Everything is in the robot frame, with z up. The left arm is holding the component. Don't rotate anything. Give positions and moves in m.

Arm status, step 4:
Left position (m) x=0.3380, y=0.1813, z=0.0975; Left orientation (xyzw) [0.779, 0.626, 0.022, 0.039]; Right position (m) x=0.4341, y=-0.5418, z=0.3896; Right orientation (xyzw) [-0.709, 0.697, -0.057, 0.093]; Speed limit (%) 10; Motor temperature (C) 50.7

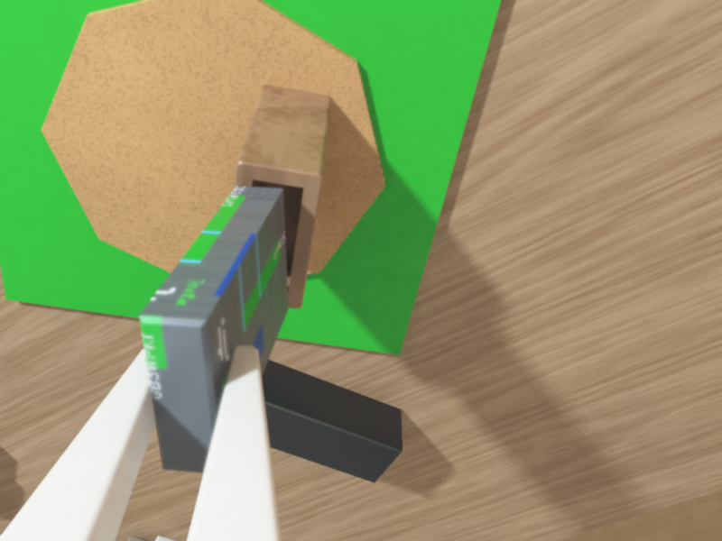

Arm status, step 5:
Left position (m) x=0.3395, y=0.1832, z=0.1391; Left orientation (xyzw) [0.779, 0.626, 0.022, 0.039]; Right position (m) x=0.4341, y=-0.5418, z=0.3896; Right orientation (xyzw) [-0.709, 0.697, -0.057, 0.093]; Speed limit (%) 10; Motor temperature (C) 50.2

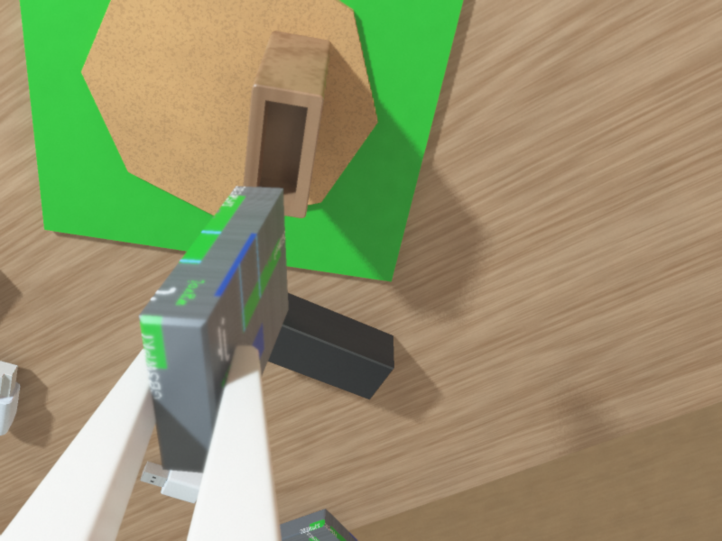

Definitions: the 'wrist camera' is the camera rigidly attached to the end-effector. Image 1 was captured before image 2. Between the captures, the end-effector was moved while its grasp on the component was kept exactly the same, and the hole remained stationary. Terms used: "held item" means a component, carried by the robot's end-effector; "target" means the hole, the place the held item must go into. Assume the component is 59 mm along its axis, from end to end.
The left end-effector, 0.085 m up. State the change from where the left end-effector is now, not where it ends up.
x=0.0000, y=0.0000, z=0.0850
